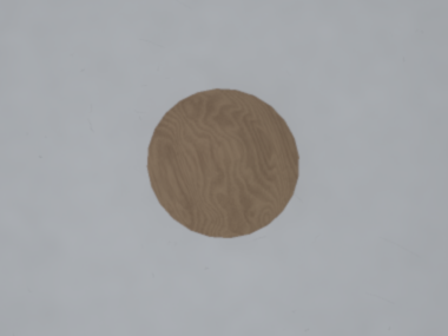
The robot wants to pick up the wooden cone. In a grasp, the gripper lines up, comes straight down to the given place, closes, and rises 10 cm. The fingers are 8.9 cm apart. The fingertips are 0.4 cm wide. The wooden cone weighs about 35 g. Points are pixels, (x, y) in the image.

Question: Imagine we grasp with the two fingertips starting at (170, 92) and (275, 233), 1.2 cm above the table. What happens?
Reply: It slips out of the fingers as they lift.
